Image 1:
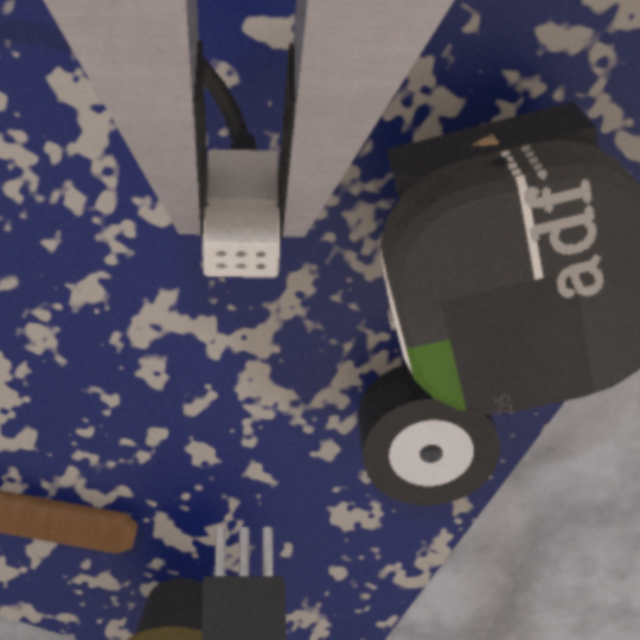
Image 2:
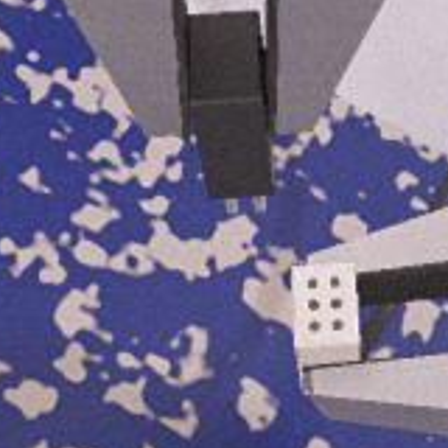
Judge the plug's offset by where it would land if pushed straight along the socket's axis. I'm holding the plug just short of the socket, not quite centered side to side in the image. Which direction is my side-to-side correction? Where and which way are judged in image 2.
Rightward.
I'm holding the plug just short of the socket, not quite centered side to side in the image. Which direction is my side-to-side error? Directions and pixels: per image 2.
Leftward.
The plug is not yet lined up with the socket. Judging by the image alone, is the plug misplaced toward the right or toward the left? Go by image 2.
Toward the left
